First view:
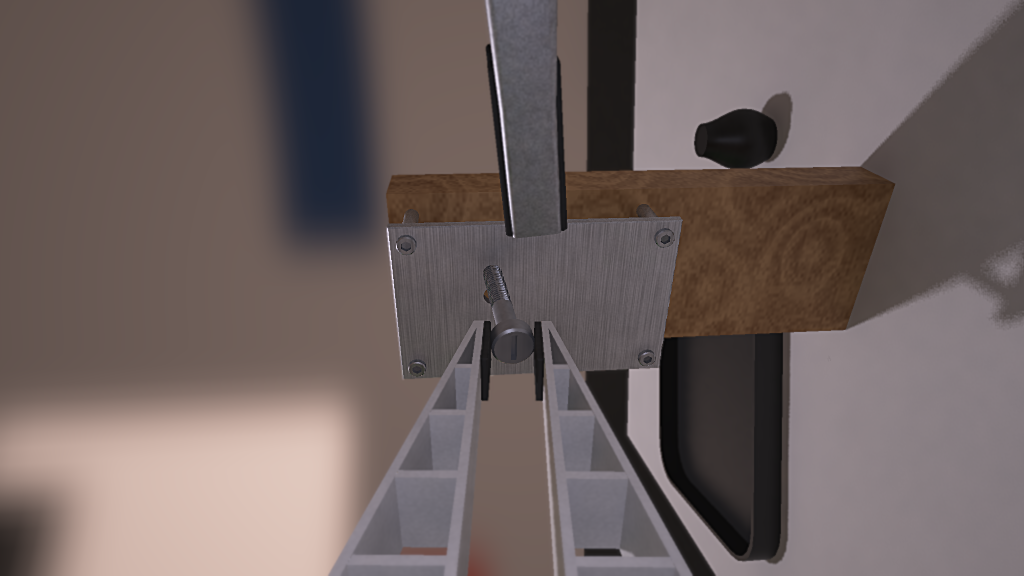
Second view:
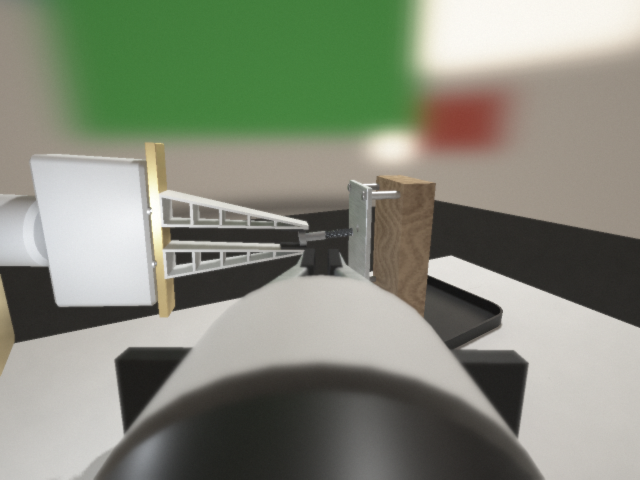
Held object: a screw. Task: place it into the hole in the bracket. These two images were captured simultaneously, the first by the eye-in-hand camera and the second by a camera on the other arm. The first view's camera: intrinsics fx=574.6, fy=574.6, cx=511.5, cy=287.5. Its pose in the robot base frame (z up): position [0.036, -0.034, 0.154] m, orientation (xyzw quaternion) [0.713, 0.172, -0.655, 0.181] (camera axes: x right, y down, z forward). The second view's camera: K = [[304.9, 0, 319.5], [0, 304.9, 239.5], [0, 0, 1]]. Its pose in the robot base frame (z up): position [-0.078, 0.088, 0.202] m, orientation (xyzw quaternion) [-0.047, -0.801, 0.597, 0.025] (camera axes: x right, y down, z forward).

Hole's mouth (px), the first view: (493,295)
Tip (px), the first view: (492,272)
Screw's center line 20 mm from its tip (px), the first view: (502,308)
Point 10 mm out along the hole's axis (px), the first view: (495,311)
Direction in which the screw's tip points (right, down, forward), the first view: [-0.18, -0.53, 0.83]
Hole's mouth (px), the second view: (357,228)
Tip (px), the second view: (352,231)
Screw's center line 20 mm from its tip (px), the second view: (324,235)
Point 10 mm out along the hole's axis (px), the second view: (344,228)
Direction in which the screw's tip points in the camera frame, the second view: [0.99, -0.12, 0.01]
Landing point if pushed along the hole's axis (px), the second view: (361,231)
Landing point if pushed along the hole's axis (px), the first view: (491,263)

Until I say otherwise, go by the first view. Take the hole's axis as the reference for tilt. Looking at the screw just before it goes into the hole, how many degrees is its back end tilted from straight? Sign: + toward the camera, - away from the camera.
-4°

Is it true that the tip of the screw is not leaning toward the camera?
No

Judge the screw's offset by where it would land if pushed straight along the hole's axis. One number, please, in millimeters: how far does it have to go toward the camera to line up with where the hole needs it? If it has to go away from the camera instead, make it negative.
-11.7 mm

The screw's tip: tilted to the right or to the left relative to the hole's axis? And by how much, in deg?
Left, 5 deg

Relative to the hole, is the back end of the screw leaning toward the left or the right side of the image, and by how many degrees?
Toward the right side, 5 degrees
